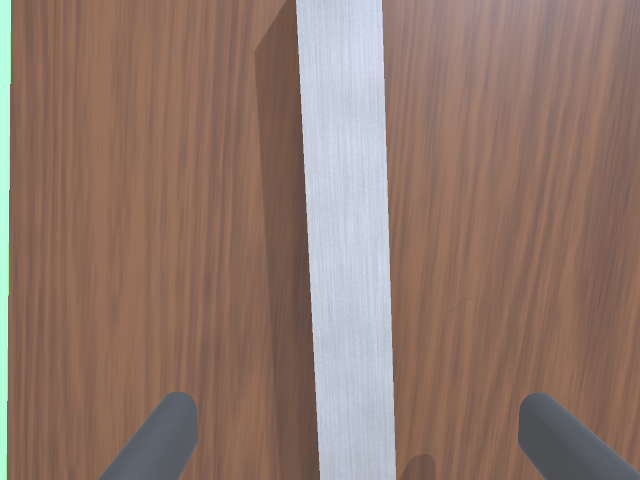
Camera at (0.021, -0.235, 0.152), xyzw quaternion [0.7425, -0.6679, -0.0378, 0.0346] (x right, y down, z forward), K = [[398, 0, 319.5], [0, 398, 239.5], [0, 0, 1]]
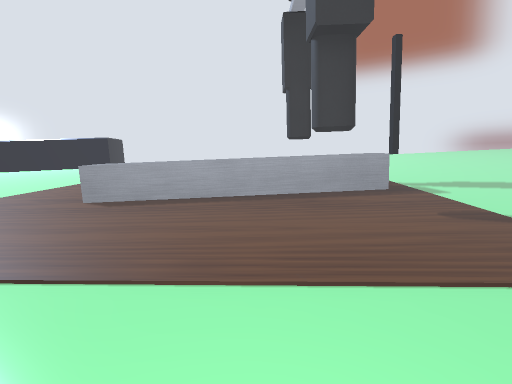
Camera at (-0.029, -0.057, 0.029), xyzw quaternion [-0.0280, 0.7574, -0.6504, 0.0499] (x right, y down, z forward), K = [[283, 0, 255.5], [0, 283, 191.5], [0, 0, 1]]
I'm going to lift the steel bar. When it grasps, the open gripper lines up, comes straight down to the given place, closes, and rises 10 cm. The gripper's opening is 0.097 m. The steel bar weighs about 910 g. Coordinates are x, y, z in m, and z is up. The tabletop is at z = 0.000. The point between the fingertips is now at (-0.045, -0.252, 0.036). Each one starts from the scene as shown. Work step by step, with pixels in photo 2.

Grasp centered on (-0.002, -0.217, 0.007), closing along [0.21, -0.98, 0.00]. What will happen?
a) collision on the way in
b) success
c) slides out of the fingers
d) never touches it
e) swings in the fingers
Open fingertips: (237, 179) and (247, 203)
Their height above the table: 0.007 m
Way in: clear.
The fingers overlap it by 0.016 m from their tips.
Width at the pads: 0.025 m
Once gripped, the pads press on it head-on.
Weight: about 910 g
Center of mass: (238, 176), 0.000 m horizontally from the middle of where it's gripped
The pads can hold that.
Answer: b

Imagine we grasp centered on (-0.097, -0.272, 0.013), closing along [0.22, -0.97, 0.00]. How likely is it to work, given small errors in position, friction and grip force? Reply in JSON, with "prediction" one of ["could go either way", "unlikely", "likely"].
Open fingertips: (352, 162) and (431, 170)
Their height above the table: 0.013 m
Way in: clear.
The fingers overlap it by 0.010 m from their tips.
They only catch its edge, so the first finger pushes it aside.
Answer: {"prediction": "unlikely"}

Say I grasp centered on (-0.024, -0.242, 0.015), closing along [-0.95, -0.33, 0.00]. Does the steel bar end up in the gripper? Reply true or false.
Open fingertips: (204, 173) and (347, 165)
Their height above the table: 0.015 m
Way in: a finger hits the steel bar at (196, 161).
Answer: false

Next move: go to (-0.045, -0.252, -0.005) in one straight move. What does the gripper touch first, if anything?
Path of the gripper's tip: (311, 136) to (311, 196)
Height above the table: 0.036 m to -0.005 m
After 0.037 m, a finger hits the table at (290, 181).
Answer: The table

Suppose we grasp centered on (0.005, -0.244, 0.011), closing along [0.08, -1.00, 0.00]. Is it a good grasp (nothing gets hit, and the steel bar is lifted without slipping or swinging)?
Open fingertips: (227, 186) and (242, 171)
Their height above the table: 0.011 m
Way in: clear.
The fingers overlap it by 0.012 m from their tips.
Width at the pads: 0.026 m
Once gripped, the pads press on it about 5° from head-on.
Weight: about 910 g
Center of mass: (238, 176), 0.001 m horizontally from the middle of where it's gripped
The pads can hold that.
Answer: Yes

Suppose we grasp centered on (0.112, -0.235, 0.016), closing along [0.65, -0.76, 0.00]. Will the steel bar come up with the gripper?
Open fingertips: (75, 172) and (84, 180)
Their height above the table: 0.016 m
Way in: clear.
The fingers overlap it by 0.007 m from their tips.
They only catch its edge, so the first finger pushes it aside.
Answer: No

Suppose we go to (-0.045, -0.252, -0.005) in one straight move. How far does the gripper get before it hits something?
Path of the gripper's tip: (311, 136) to (311, 197)
Height above the table: 0.036 m to -0.005 m
After 0.037 m, a finger hits the table at (290, 181).
Answer: About 0.037 m

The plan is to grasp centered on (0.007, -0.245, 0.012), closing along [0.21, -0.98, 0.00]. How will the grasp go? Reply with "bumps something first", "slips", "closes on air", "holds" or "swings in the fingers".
Open fingertips: (232, 170) and (237, 183)
Their height above the table: 0.012 m
Way in: clear.
The fingers overlap it by 0.011 m from their tips.
Width at the pads: 0.026 m
Once gripped, the pads press on it head-on.
Weight: about 910 g
Center of mass: (238, 176), 0.002 m horizontally from the middle of where it's gripped
The pads can hold that.
Answer: holds
